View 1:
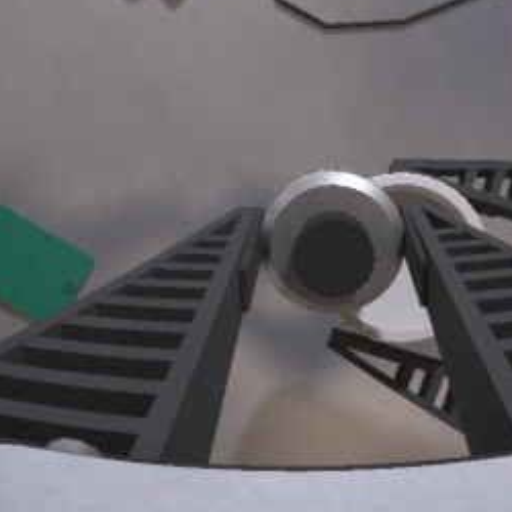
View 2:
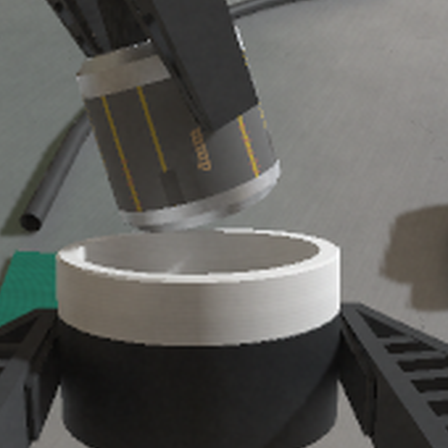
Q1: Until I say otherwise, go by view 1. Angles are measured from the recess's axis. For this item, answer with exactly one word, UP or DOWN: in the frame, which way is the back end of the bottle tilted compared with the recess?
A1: DOWN
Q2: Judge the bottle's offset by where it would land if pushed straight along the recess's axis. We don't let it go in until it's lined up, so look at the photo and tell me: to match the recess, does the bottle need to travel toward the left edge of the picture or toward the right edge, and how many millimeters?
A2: Toward the right edge, 15 mm
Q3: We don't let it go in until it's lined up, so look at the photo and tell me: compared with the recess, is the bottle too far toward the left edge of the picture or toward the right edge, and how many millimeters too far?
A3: Toward the left edge, 15 mm
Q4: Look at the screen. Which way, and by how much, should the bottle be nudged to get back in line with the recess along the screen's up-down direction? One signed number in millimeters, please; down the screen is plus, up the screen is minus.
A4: +7 mm
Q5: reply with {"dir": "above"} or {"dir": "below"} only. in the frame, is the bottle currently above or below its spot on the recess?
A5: {"dir": "above"}
